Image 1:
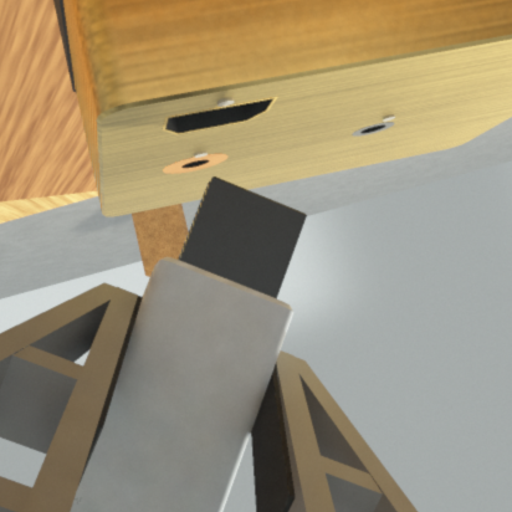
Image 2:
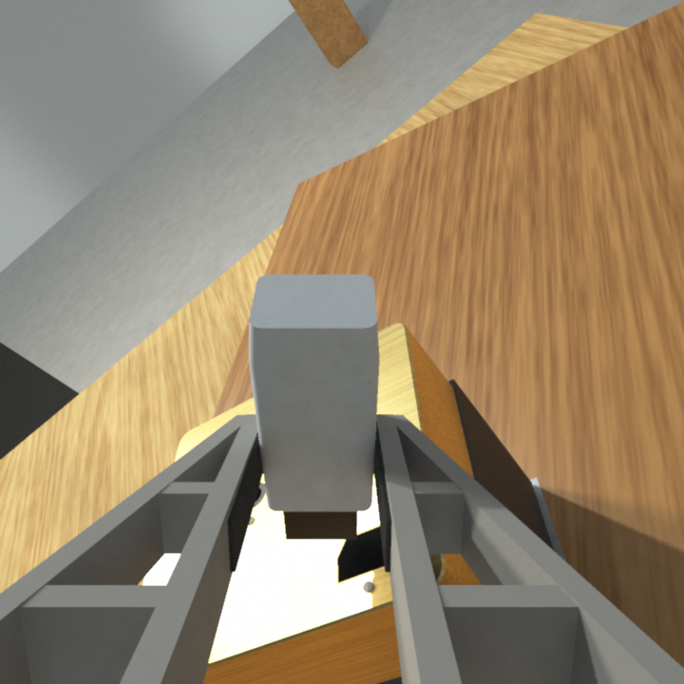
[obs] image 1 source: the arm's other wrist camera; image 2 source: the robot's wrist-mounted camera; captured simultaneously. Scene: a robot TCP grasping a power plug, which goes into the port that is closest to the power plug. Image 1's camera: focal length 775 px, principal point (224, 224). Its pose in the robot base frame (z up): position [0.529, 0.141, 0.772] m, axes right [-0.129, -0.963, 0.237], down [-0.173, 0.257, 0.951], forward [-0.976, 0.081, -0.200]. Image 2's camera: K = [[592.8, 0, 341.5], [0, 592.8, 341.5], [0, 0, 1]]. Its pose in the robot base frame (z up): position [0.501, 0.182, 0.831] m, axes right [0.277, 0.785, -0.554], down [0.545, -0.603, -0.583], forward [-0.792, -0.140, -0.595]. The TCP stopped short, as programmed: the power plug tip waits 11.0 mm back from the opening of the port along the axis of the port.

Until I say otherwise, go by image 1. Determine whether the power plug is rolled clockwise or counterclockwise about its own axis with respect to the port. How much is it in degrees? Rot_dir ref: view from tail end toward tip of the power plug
Clockwise, 1 degree
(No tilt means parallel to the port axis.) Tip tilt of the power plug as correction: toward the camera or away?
As correction, the tip should be tilted 7° toward the camera.
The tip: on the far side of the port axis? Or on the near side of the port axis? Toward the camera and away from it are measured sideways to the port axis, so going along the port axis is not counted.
Far side
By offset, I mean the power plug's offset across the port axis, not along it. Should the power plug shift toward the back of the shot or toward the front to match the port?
Toward the front
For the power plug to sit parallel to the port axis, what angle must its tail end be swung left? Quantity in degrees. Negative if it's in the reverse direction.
-33
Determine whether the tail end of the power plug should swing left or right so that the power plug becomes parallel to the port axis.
Right
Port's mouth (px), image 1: (217, 117)
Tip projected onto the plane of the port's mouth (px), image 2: (355, 548)
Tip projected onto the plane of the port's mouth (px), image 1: (234, 117)
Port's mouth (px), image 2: (366, 551)
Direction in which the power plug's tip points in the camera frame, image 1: [0.35, -0.92, 0.18]
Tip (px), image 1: (254, 199)
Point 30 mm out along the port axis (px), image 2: (267, 467)
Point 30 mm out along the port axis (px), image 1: (272, 352)
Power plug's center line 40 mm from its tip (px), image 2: (316, 350)
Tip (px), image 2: (322, 521)
